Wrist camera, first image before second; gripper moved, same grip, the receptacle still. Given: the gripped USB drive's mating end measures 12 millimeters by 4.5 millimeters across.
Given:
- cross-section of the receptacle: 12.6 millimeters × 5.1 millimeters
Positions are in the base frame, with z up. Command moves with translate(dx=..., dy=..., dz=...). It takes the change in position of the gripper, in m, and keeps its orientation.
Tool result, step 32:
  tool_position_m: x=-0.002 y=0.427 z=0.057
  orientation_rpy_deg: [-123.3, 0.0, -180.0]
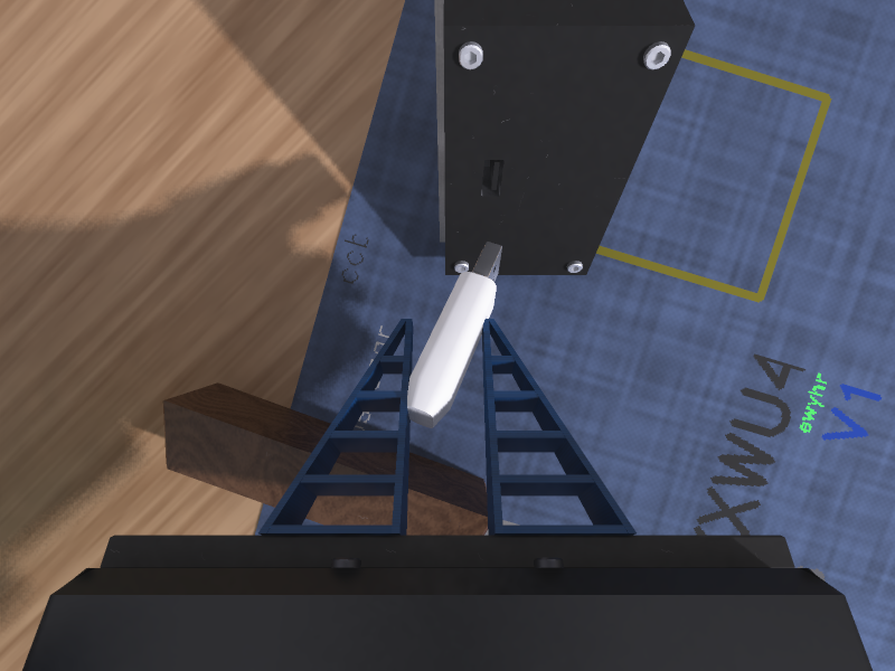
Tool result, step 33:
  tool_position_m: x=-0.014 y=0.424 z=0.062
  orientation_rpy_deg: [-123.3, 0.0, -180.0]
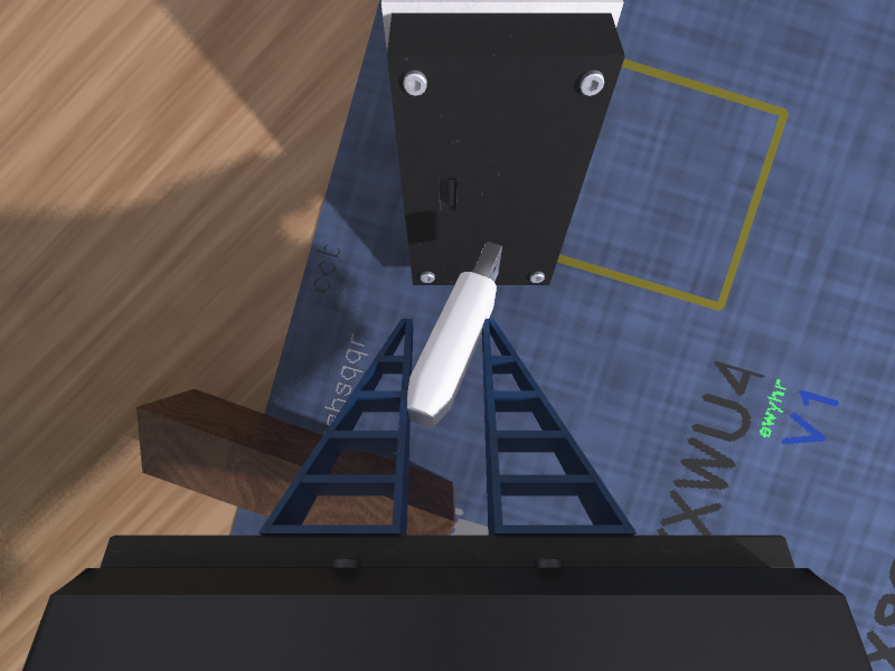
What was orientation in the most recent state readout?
[-123.3, 0.0, -180.0]
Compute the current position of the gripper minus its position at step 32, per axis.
x=-0.012 y=-0.003 z=0.005
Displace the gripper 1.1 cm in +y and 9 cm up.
translate(dx=0.000, dy=0.011, dz=0.090)
